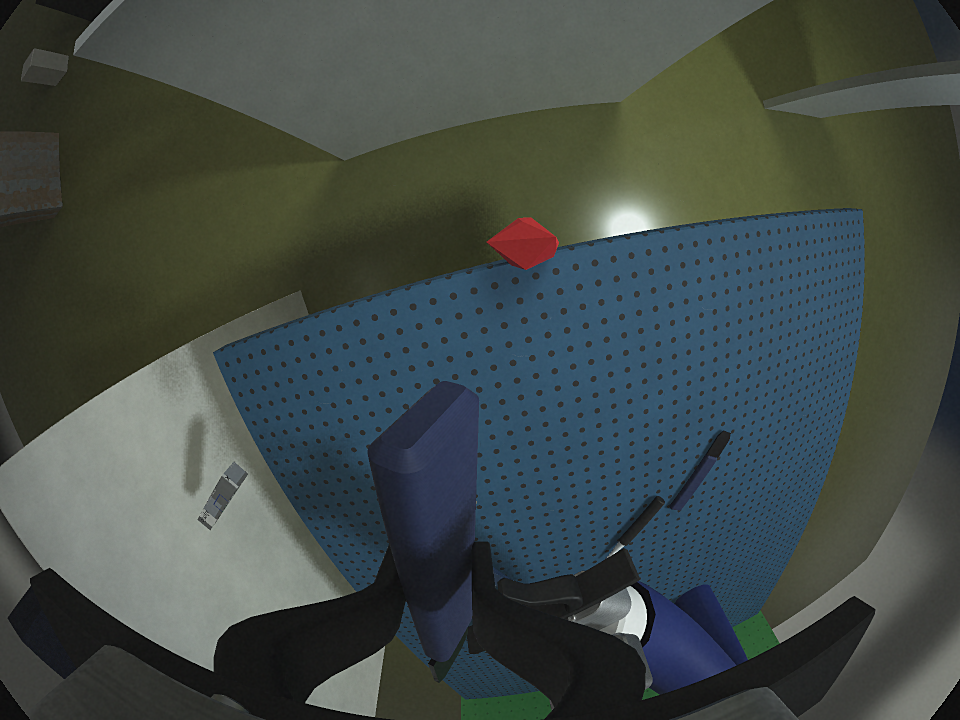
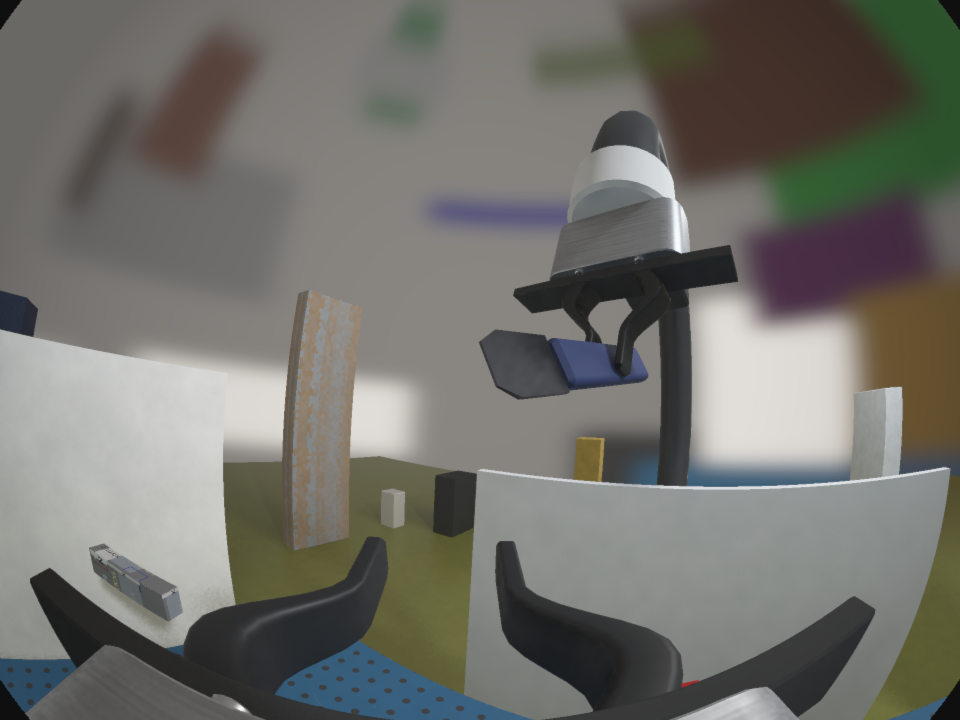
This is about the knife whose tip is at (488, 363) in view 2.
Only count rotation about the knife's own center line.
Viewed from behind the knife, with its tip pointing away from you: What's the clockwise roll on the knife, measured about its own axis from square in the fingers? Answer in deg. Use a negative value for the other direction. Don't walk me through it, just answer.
25
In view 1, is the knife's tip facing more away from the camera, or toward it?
Away
